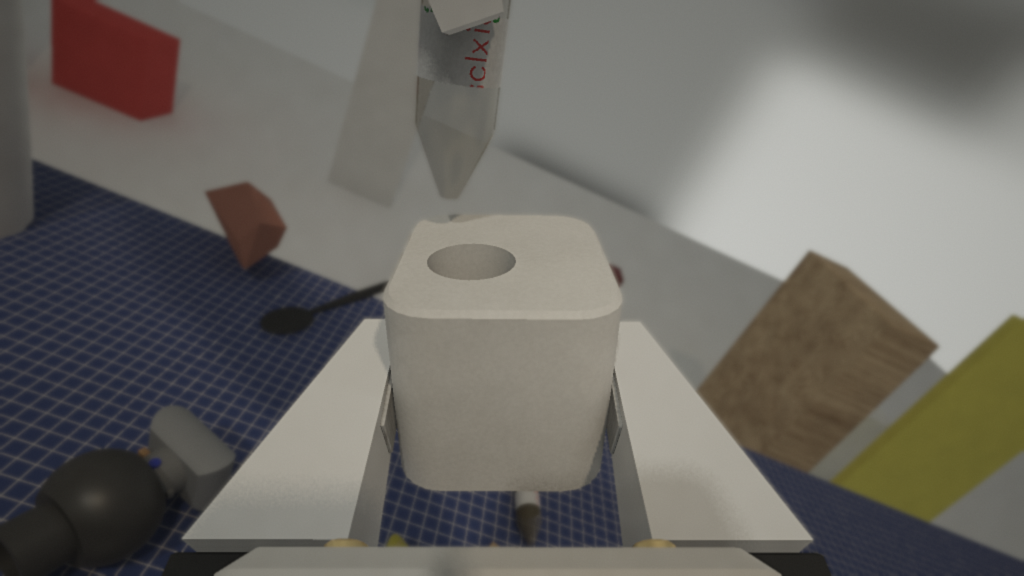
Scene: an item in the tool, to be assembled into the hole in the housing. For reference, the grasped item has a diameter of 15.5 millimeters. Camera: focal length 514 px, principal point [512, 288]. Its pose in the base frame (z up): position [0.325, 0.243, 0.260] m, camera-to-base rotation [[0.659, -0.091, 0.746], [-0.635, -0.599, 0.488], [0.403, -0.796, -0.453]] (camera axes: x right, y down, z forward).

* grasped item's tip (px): [449, 196]
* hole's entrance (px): [471, 260]
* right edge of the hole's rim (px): [515, 259]
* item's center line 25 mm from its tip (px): [460, 64]
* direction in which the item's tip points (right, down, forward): [-0.14, 0.88, 0.45]
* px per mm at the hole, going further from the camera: 2.3

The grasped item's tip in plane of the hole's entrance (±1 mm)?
no
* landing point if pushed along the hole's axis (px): [450, 228]
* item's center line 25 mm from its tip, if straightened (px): [443, 63]

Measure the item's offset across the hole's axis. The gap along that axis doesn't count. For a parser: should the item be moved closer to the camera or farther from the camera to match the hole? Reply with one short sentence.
It should be moved closer to the camera.

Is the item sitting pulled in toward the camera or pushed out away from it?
Pushed out away from the camera, 17 mm.

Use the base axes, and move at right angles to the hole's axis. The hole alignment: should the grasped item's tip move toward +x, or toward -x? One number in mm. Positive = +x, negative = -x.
-8

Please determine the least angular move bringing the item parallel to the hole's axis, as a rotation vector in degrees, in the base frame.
[-5, -5, 0]

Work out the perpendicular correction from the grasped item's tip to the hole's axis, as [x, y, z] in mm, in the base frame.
[-7.9, -15.2, 2.8]

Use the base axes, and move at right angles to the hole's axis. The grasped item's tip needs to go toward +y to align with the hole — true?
no

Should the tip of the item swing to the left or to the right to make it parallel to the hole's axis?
right

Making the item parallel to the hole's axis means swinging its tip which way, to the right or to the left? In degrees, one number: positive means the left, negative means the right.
-7
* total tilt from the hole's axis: 7°
